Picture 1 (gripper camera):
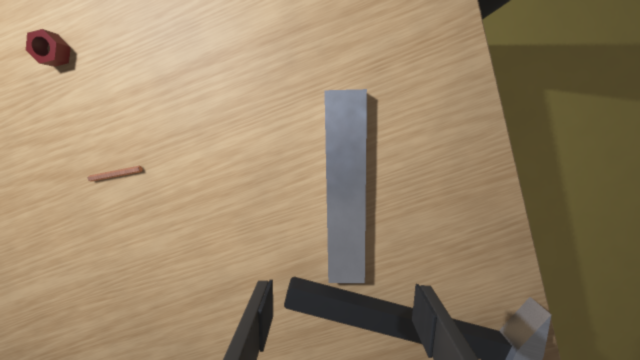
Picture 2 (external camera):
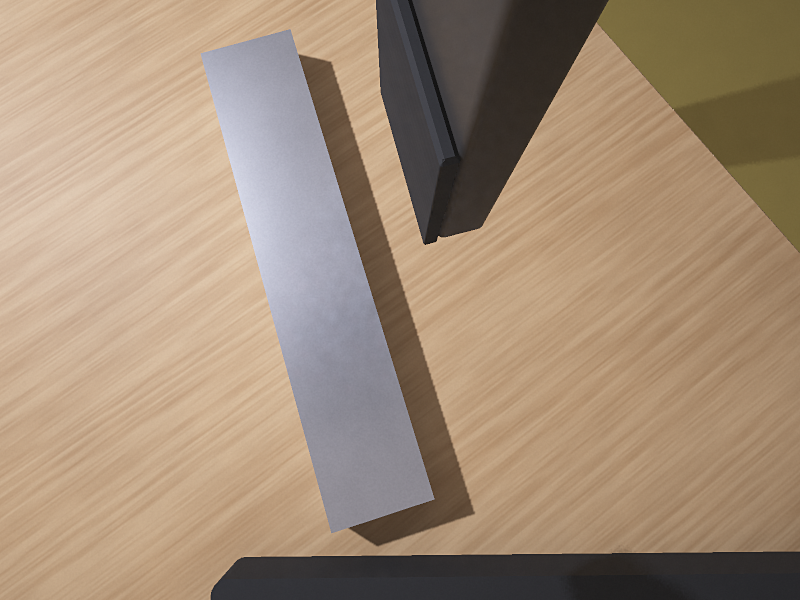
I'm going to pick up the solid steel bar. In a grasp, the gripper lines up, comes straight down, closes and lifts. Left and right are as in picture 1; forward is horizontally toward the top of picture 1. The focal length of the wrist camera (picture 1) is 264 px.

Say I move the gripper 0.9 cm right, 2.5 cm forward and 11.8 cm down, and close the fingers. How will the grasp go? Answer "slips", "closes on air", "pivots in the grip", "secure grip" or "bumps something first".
closes on air

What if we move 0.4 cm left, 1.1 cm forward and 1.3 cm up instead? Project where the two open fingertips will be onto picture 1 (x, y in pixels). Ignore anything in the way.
(257, 295) and (415, 300)

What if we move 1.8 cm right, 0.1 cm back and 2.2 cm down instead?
(310, 275) and (431, 278)

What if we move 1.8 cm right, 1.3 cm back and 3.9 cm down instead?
(312, 278) and (420, 281)

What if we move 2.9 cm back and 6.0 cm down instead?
(290, 280) and (385, 283)
